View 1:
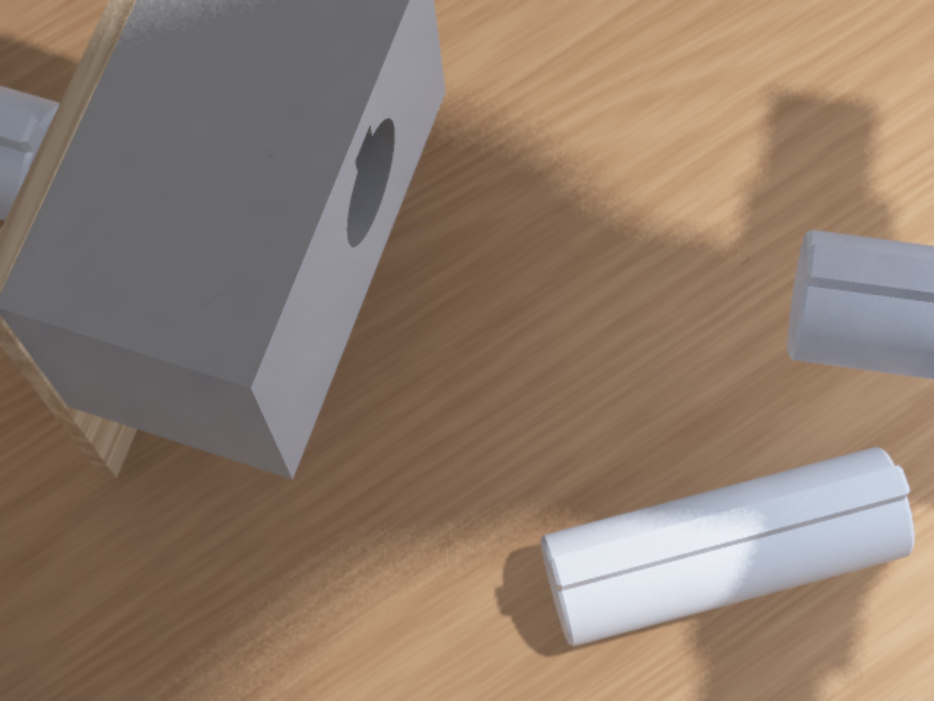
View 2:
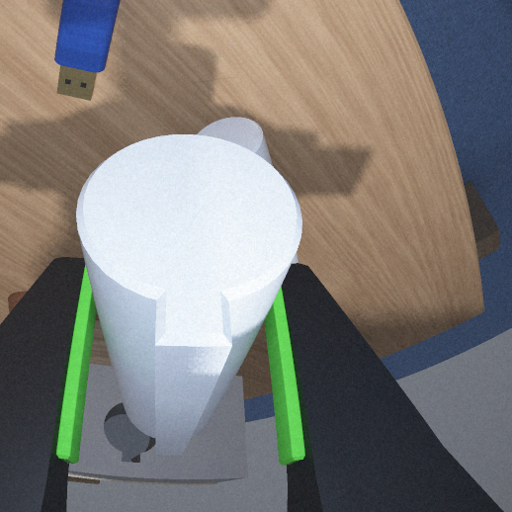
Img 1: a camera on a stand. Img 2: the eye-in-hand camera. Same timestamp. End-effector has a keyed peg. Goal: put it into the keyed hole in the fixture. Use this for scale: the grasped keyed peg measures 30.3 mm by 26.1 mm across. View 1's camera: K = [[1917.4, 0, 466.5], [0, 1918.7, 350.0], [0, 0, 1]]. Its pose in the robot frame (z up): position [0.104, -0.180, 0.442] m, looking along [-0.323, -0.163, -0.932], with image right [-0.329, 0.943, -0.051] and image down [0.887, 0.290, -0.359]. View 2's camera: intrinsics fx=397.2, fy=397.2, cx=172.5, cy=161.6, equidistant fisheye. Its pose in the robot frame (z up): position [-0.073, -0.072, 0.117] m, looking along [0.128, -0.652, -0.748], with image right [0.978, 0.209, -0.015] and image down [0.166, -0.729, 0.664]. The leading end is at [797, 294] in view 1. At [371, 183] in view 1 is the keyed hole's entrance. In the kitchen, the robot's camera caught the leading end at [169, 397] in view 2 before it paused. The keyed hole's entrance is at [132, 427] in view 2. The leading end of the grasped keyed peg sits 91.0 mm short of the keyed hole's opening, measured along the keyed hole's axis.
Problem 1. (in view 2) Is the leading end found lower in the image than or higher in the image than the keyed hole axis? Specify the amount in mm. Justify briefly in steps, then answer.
Leading end at [169, 397], keyed hole at [132, 427]
Gap along the axis ≈ 91.0 mm
Pushed straight in, it lands at [131, 439]
Its miss has a component of 11.9 px down in the image
Scale that way ≈ 1.9 px/mm
Offset = 11.9 / 1.9 = 6.3 mm
=> lower, 6.3 mm
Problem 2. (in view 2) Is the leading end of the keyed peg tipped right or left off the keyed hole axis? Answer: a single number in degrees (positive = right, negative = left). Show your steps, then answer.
Leading end at [169, 397]
50 mm back along its center line: [178, 322]
If it were straight, that would be at [227, 328]
The difference has a component of 48.0 px left
At about 5.54 px/mm, that's 48.0 / 5.54 = 8.7 mm
Its rear end leans asin(8.7 / 50) = 10° that way, so its leading end points right
=> +10
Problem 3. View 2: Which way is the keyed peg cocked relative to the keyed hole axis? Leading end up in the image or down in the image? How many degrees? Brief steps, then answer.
Leading end at [169, 397]
50 mm back along its center line: [178, 322]
If it were straight, that would be at [227, 328]
The difference has a component of 4.8 px up in the image
At about 5.09 px/mm, that's 4.8 / 5.09 = 0.9 mm
Its rear end leans asin(0.9 / 50) = 1° that way, so its leading end points down in the image
=> down, 1°
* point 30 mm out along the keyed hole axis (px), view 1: [506, 223]
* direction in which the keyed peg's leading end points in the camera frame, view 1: [-0.99, -0.14, 0.09]
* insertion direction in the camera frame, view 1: [-0.94, -0.29, 0.16]
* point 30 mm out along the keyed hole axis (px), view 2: [141, 416]
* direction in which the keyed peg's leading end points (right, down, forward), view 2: [-0.04, 0.76, 0.65]
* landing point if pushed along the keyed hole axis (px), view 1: [369, 168]
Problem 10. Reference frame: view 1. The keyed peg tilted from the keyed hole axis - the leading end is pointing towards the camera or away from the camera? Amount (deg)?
towards, 5°
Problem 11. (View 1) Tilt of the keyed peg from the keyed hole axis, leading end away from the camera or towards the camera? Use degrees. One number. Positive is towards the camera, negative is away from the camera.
+5
